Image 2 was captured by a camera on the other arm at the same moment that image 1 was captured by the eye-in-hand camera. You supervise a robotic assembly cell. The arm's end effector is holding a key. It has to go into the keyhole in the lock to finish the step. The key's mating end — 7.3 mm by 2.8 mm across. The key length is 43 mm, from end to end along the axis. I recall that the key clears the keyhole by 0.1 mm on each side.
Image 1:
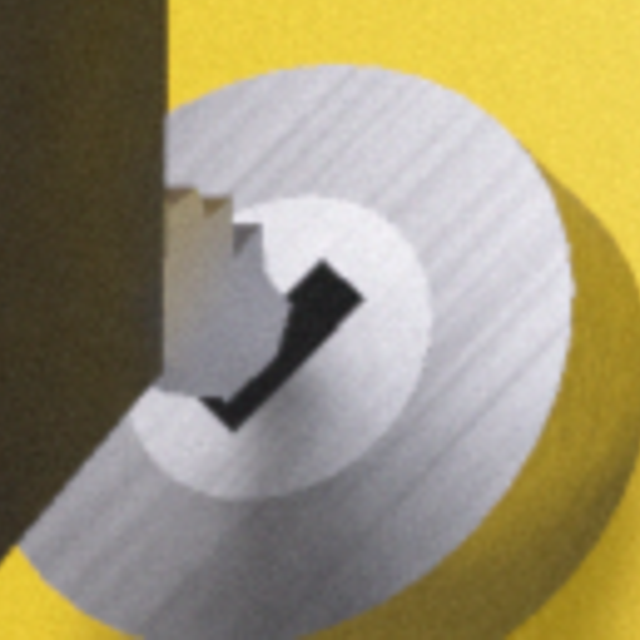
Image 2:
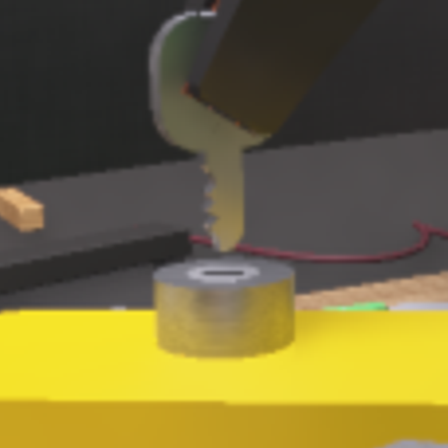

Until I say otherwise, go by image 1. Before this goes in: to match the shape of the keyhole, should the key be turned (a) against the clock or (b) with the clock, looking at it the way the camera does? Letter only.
b
